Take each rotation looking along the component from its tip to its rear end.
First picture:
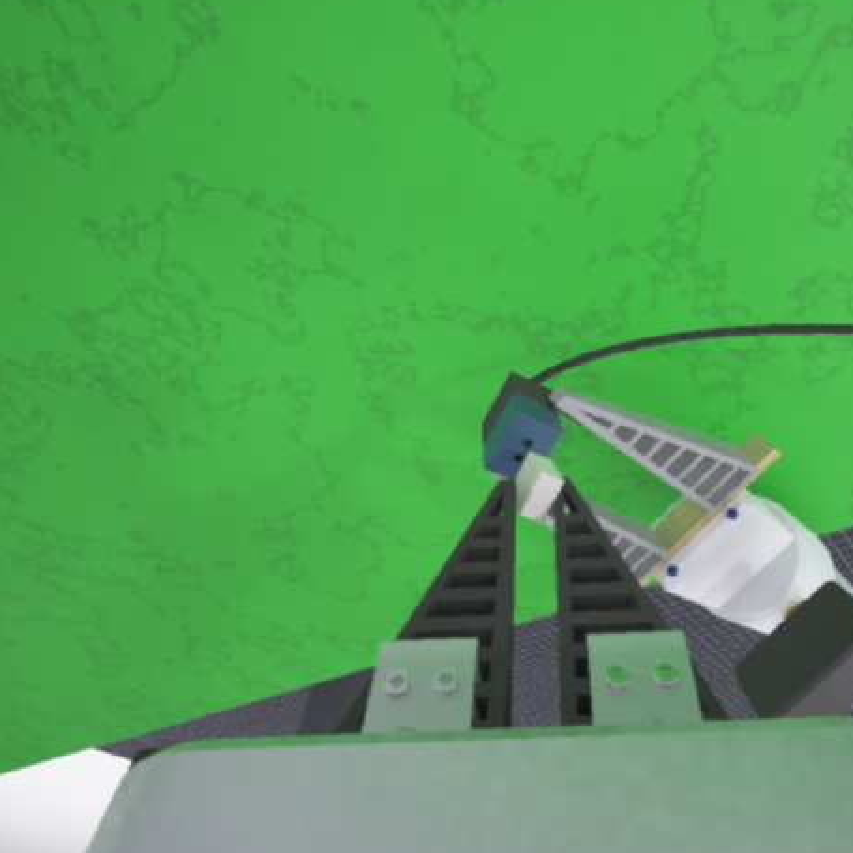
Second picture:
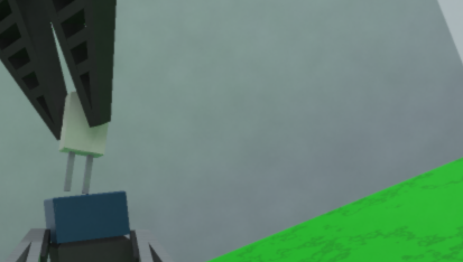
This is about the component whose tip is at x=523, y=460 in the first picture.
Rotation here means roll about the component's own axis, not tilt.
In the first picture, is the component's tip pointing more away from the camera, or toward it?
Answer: Away
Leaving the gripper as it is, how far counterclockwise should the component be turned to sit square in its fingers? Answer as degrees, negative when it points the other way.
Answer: -28
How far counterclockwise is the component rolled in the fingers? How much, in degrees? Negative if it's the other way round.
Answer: 28
